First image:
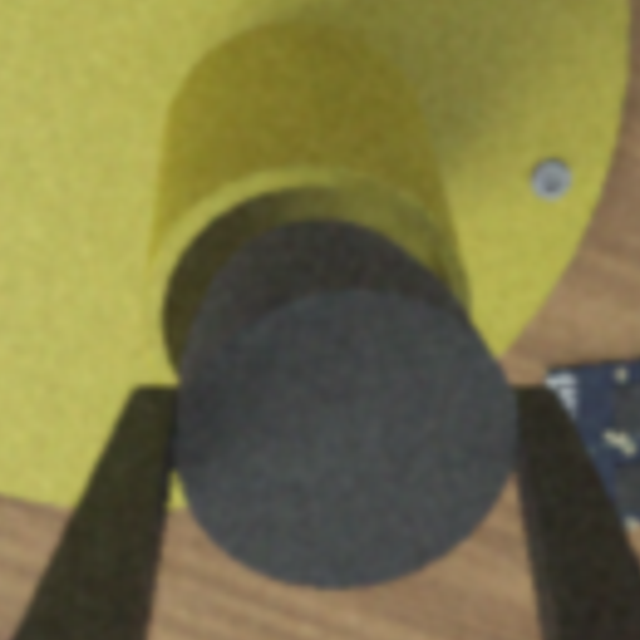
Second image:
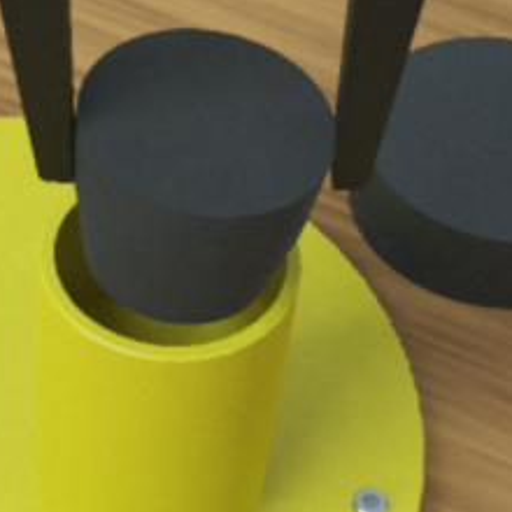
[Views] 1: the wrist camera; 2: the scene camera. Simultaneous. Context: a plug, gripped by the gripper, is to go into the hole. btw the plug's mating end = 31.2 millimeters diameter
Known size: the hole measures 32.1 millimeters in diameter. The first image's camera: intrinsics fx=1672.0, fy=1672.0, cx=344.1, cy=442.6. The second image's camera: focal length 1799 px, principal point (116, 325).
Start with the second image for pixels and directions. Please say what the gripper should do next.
Swing the plug's back end 4 degrees to the left, pivoting on its leading end. Move the plug 1.0 mm to the left. Then guide it straight in.
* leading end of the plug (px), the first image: (318, 329)
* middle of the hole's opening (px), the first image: (308, 323)
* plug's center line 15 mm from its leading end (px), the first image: (335, 395)
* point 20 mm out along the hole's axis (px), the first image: (315, 414)
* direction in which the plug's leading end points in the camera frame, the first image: [-0.13, -0.50, 0.85]
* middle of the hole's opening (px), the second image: (170, 254)
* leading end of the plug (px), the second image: (178, 250)
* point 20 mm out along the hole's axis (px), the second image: (180, 152)
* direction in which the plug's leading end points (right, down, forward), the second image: [-0.12, 0.62, 0.78]
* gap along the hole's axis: 1.1 mm
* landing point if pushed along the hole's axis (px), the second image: (177, 256)
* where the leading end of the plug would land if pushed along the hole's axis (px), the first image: (317, 324)
